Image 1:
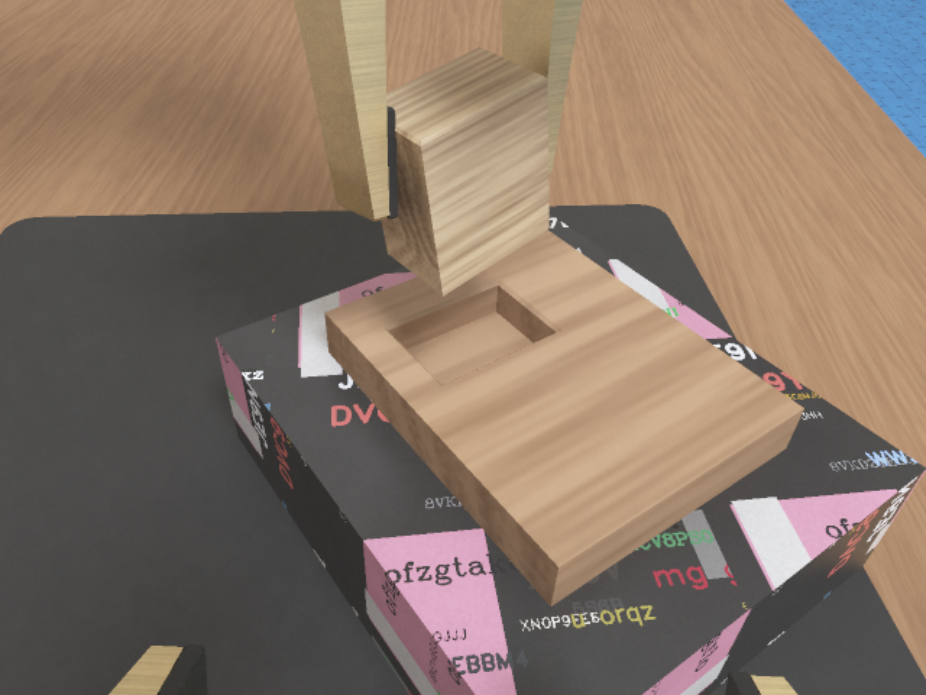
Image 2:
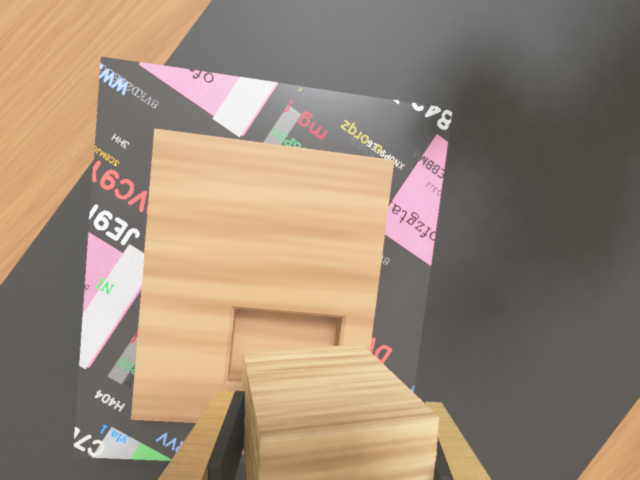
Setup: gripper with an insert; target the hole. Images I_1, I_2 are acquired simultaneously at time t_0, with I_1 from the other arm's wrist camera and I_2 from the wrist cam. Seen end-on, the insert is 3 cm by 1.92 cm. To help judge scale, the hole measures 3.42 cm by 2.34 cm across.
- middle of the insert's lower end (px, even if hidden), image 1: [468, 243]
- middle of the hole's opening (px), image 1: [472, 328]
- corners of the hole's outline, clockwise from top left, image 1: [387, 327], [498, 282], [556, 329], [442, 382]
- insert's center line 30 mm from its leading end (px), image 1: [455, 120]
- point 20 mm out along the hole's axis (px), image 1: [476, 260]
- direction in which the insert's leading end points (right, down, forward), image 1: [0.10, 0.68, 0.73]
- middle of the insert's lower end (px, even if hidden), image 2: [303, 384]
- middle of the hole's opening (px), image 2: [285, 350]
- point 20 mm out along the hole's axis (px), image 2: [286, 378]
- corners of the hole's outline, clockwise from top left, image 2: [234, 309], [342, 318], [334, 389], [226, 382]
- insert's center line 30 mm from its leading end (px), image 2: [341, 461]
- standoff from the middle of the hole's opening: 26.9 mm
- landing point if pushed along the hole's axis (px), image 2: [297, 345]
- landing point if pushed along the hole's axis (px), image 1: [464, 337]
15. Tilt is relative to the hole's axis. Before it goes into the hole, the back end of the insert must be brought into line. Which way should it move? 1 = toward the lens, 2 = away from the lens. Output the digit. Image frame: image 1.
2
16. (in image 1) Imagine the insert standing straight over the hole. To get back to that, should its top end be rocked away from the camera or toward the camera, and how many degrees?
Away from the camera, 6.3 degrees.
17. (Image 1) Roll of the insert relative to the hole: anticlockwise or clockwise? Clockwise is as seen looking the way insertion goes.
anticlockwise
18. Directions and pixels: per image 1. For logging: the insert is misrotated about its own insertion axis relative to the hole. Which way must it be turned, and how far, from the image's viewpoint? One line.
clockwise 4.0 degrees
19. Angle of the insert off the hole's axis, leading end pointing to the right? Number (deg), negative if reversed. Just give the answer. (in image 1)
7.0
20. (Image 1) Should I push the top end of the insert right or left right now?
Right
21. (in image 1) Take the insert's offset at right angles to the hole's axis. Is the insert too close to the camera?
Yes.
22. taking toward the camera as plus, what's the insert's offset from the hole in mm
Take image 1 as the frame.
+3.8 mm
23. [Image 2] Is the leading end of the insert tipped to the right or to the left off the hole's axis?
left
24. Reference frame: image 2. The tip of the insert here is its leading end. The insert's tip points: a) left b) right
a
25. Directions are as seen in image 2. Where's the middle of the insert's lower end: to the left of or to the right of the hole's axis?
right
